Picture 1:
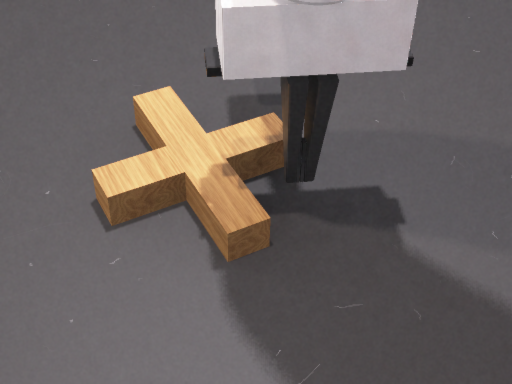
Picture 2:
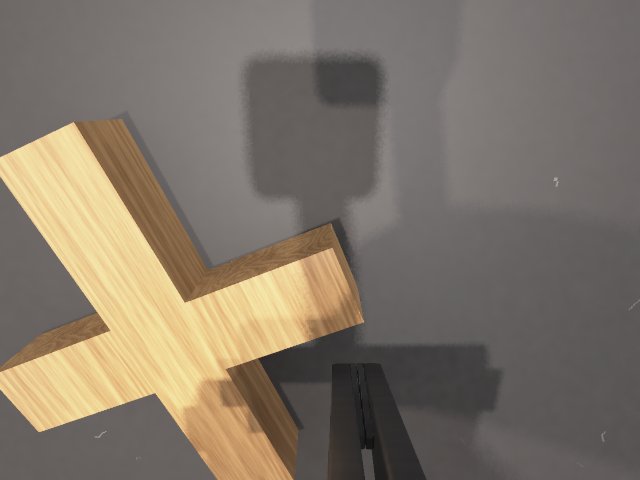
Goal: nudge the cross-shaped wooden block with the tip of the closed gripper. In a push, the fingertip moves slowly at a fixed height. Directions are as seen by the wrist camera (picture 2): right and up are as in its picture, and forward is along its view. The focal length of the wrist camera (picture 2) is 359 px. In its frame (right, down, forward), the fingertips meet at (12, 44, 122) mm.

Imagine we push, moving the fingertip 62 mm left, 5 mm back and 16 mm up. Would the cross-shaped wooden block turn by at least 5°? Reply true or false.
false
